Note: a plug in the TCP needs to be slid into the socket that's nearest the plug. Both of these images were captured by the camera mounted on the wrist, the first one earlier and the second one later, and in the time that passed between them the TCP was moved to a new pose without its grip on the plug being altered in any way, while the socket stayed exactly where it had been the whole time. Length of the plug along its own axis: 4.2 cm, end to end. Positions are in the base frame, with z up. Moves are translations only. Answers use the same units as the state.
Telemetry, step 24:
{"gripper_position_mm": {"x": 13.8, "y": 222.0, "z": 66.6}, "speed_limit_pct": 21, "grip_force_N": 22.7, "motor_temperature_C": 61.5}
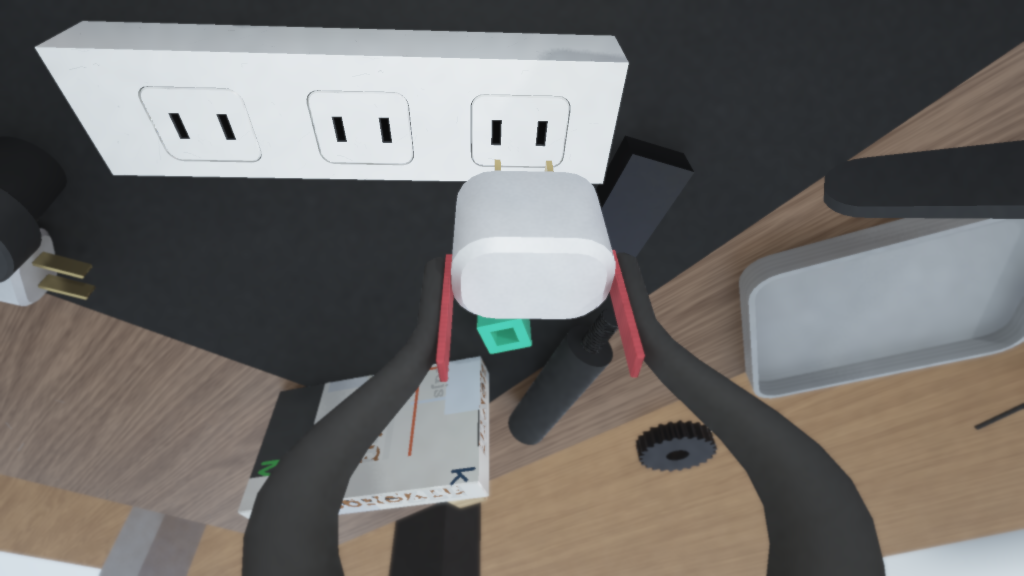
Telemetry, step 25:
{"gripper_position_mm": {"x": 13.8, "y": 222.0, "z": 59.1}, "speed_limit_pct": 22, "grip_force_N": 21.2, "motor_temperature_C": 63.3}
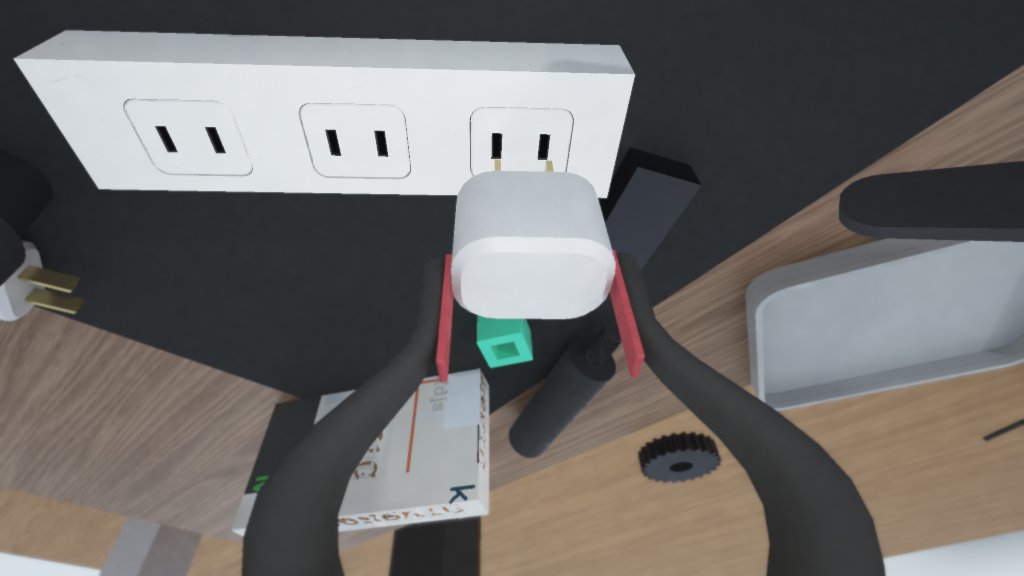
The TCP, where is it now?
{"x": 13.8, "y": 222.0, "z": 59.1}
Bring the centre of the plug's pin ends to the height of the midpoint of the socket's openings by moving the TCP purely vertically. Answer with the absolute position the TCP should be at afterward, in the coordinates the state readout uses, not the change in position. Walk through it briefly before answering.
Now at {"x": 13.8, "y": 222.0, "z": 59.1}
Move by {"x": 0.0, "y": 0.0, "z": -11.7}
x: 13.8 + 0.0 = 13.8
y: 222.0 + 0.0 = 222.0
z: 59.1 - 11.7 = 47.4
Answer: {"x": 13.8, "y": 222.0, "z": 47.4}
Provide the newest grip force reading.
21.2 N
